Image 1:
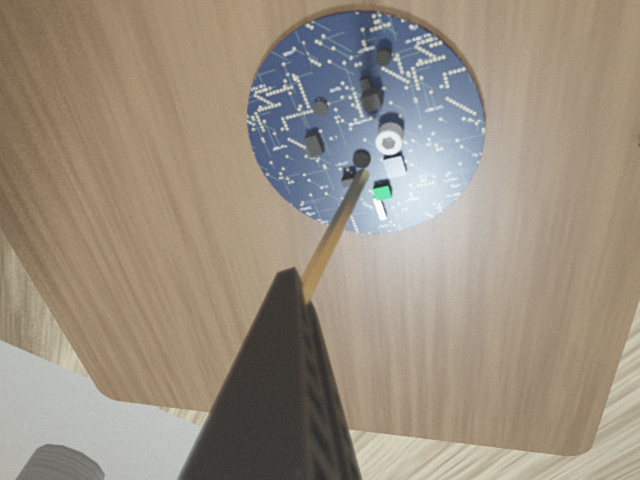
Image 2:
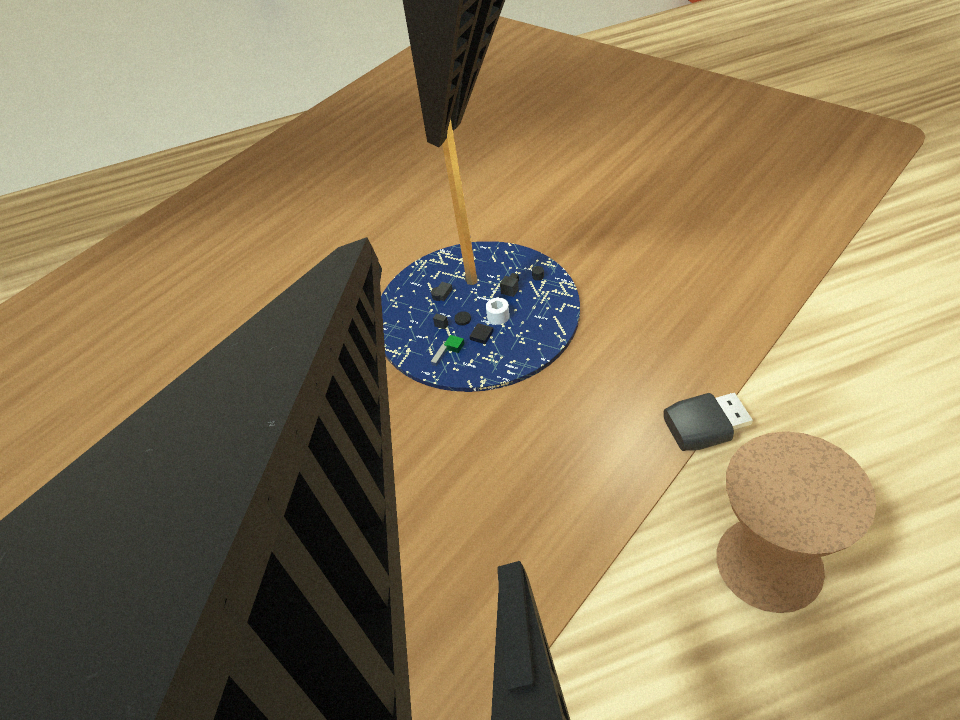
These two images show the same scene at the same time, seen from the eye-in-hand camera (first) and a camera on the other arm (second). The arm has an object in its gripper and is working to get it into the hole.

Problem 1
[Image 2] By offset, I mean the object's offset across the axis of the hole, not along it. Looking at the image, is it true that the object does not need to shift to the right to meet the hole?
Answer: No
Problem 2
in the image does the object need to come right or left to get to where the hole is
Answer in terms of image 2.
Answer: right
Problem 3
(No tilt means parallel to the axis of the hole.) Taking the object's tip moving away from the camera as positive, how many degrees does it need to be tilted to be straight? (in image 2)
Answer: 5°
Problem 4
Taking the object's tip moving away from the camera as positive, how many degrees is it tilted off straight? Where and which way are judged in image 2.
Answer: -5°
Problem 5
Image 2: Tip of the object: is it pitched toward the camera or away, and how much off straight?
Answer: Toward, 5°
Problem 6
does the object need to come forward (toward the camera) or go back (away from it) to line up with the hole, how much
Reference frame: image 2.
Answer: forward, 1.6 mm
